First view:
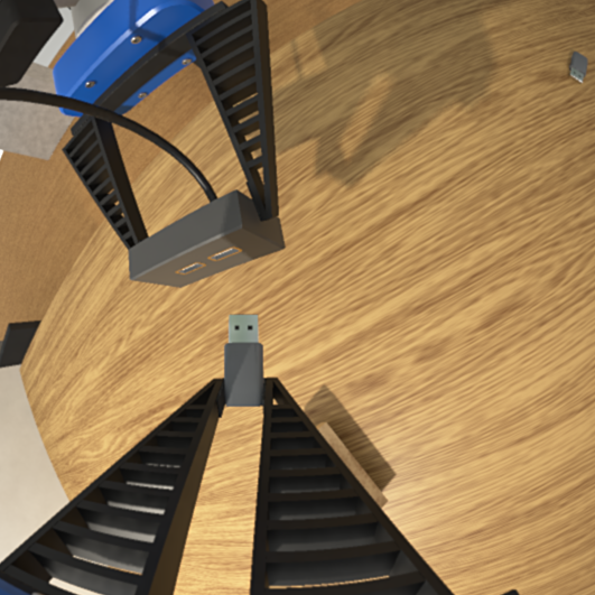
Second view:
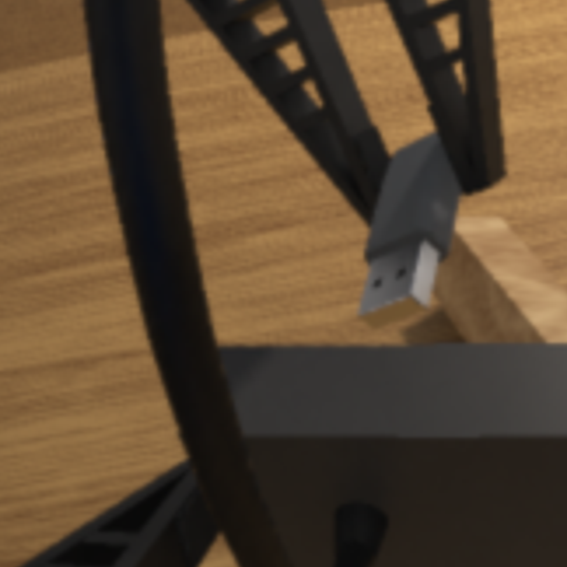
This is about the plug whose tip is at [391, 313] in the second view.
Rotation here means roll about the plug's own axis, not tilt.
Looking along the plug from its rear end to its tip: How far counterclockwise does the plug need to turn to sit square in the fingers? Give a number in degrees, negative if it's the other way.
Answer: 5.1

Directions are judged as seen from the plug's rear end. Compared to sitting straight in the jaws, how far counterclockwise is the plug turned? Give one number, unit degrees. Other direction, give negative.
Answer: -5.1
